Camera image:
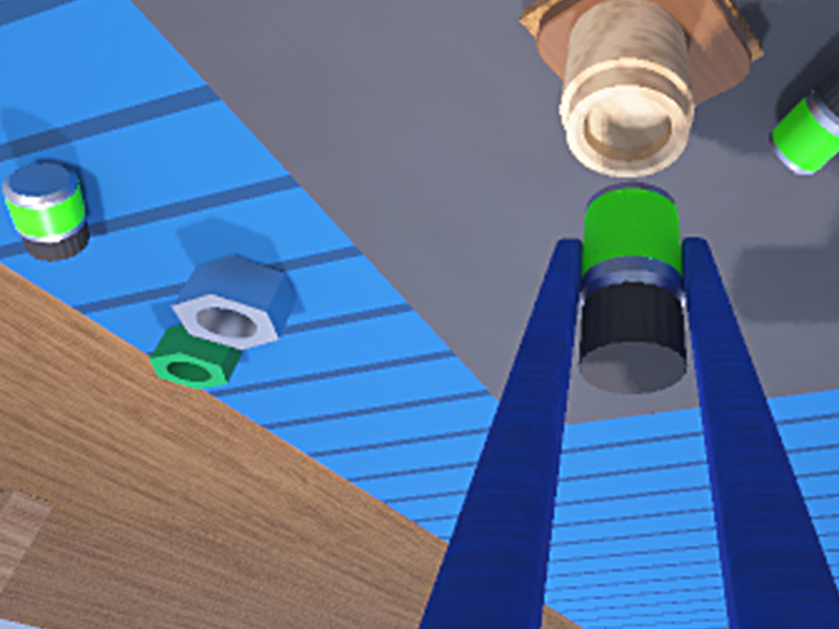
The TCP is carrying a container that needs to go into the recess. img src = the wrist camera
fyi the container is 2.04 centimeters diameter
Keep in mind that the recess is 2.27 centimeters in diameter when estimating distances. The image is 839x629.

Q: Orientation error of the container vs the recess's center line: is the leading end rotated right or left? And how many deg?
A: 0 degrees
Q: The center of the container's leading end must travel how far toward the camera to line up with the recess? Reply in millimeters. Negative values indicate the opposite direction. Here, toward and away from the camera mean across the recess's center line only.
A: -0.6
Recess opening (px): x=627, y=134
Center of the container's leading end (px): x=631, y=206
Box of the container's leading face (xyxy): [594, 181, 668, 230]
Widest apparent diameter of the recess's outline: 90 px
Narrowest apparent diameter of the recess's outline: 67 px
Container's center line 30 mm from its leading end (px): x=632, y=327
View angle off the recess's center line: 42 degrees
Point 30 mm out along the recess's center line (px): x=627, y=226
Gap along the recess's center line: 24.9 mm
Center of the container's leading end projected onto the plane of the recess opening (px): x=631, y=132
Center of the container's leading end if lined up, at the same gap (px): x=627, y=208
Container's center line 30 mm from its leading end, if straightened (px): x=632, y=326
